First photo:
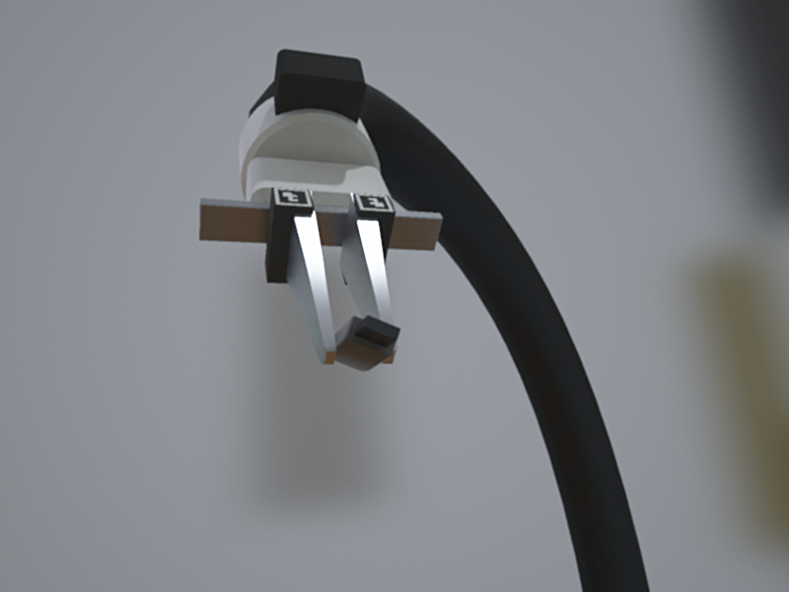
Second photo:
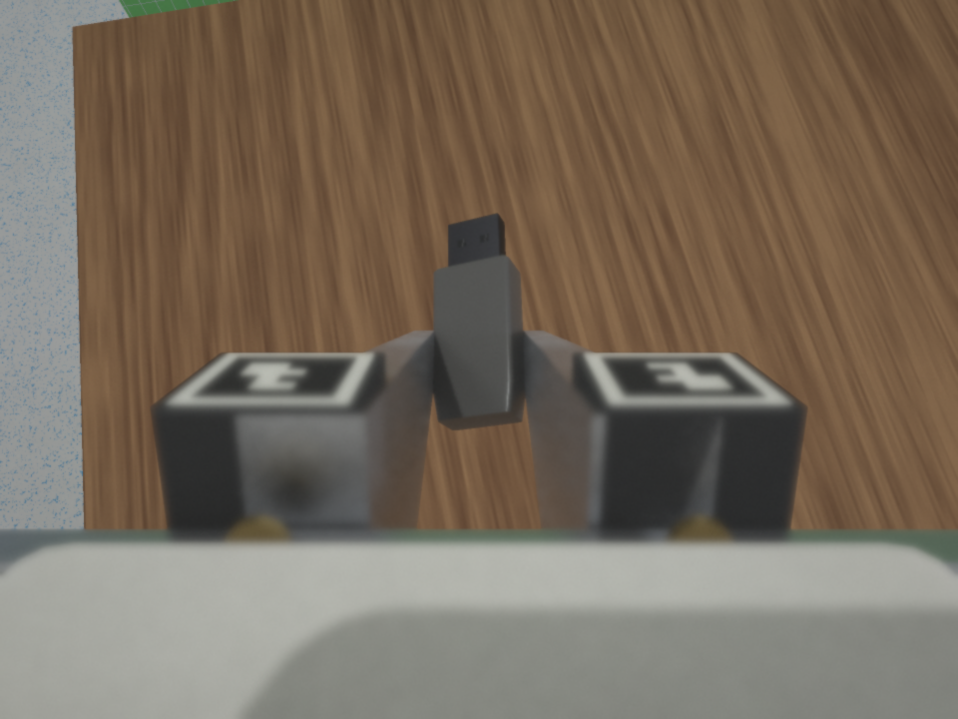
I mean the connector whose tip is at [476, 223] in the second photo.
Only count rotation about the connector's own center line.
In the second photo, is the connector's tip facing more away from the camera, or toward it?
away

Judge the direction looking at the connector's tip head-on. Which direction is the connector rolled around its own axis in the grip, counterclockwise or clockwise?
clockwise

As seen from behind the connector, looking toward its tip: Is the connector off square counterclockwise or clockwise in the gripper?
counterclockwise

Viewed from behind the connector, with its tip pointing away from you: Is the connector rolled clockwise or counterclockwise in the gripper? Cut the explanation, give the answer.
counterclockwise

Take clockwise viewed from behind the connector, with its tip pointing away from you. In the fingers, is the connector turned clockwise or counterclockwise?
counterclockwise
